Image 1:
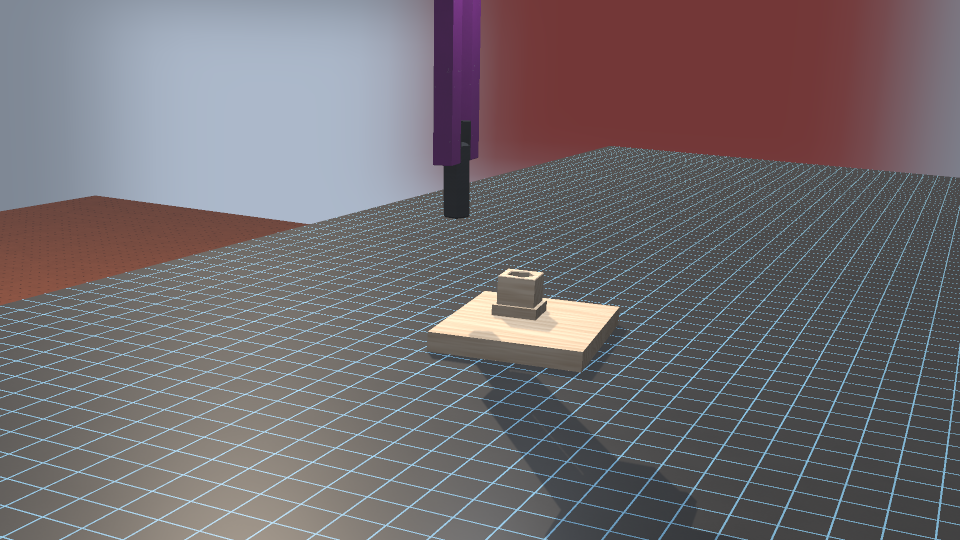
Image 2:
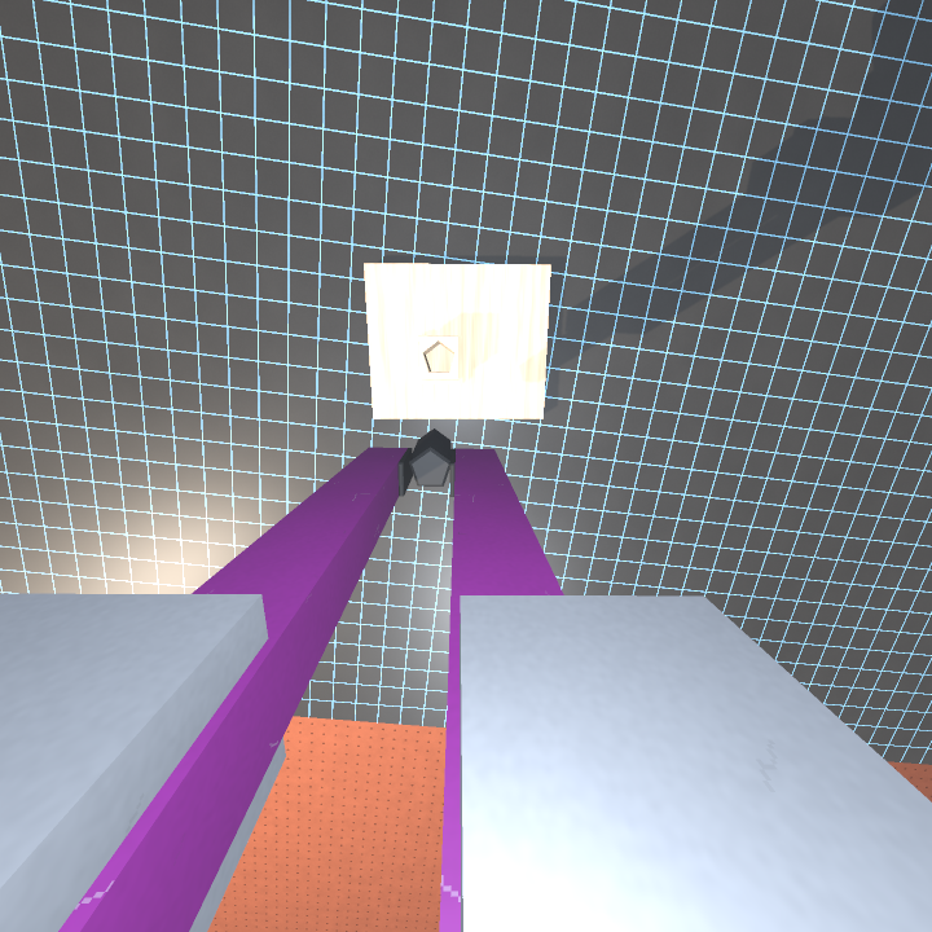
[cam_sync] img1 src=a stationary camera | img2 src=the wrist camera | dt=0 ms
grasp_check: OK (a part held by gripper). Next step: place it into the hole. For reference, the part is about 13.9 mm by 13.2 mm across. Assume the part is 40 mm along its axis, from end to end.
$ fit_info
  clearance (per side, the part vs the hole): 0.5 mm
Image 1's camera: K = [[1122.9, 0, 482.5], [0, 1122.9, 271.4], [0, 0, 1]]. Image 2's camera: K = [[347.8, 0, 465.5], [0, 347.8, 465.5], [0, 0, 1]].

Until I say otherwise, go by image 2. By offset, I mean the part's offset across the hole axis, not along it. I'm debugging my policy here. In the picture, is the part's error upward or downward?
Downward
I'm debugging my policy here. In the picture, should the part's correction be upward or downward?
Upward
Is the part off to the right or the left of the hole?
It's off to the left.
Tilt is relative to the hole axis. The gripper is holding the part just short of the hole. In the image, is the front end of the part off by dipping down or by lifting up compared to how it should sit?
up
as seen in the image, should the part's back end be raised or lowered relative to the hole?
it should be raised.
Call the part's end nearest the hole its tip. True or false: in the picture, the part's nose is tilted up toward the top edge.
True
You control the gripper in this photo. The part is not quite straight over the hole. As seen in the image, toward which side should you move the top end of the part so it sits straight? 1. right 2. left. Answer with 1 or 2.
2
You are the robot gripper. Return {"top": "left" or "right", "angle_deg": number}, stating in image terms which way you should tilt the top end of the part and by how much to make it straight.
{"top": "left", "angle_deg": 1.9}
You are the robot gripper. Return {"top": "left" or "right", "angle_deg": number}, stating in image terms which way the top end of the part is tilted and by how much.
{"top": "right", "angle_deg": 1.9}
